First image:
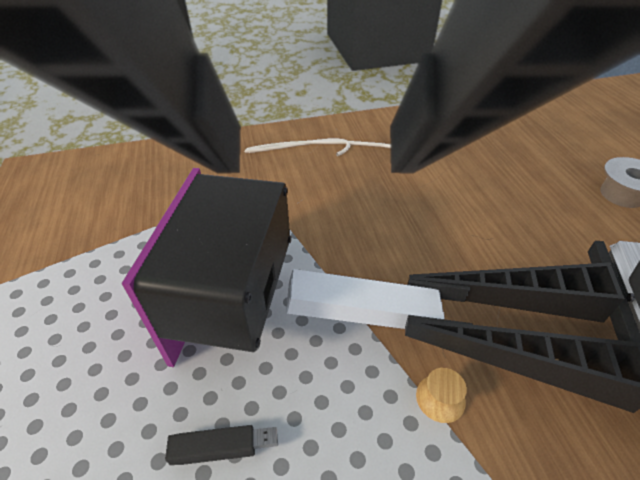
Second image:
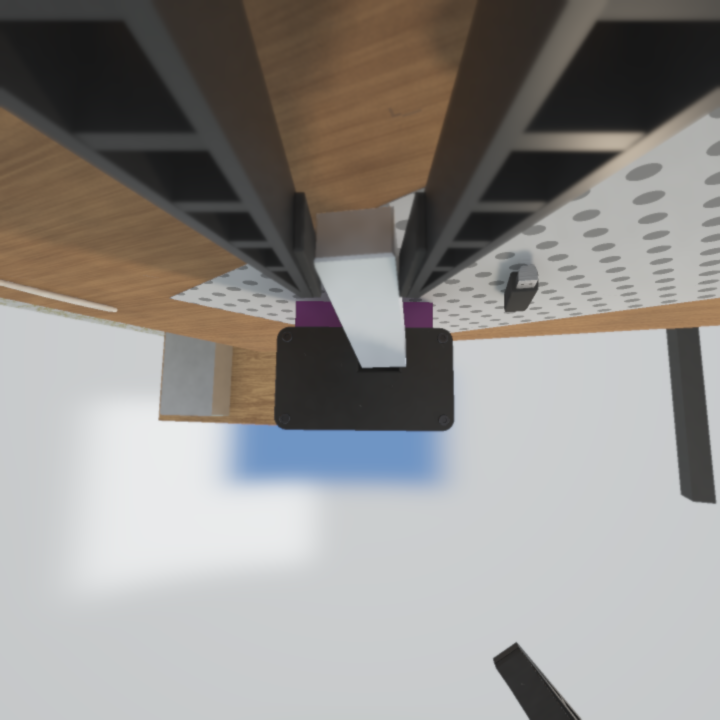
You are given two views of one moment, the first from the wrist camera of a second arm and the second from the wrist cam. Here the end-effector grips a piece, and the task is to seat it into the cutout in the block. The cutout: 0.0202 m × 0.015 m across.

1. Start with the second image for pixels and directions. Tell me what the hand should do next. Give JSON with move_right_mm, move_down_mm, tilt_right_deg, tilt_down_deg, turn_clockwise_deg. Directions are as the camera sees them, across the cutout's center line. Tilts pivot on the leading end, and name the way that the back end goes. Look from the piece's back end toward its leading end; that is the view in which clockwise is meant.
{"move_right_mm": -1.6, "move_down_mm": -0.1, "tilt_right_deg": 8, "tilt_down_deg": 12, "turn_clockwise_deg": 1}
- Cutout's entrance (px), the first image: (269,286)
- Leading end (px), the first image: (289,290)
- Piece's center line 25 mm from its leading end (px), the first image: (333,297)
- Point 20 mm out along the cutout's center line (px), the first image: (305,290)
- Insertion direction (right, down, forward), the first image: [-0.98, -0.12, 0.13]
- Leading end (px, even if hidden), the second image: (383,352)
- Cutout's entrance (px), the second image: (379,355)
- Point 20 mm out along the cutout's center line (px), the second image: (381,349)
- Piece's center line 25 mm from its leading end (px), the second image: (378,330)
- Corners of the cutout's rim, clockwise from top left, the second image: (358,339), (399,340), (399,370), (358,370)
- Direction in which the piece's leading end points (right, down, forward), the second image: [0.15, 0.32, 0.94]
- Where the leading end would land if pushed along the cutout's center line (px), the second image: (382,355)
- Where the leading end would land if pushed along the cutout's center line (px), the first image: (269,288)

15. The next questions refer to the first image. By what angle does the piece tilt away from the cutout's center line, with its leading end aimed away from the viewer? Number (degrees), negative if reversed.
-15

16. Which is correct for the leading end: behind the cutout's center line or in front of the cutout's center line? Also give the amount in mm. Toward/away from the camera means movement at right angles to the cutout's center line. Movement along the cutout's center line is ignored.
1.0 mm in front
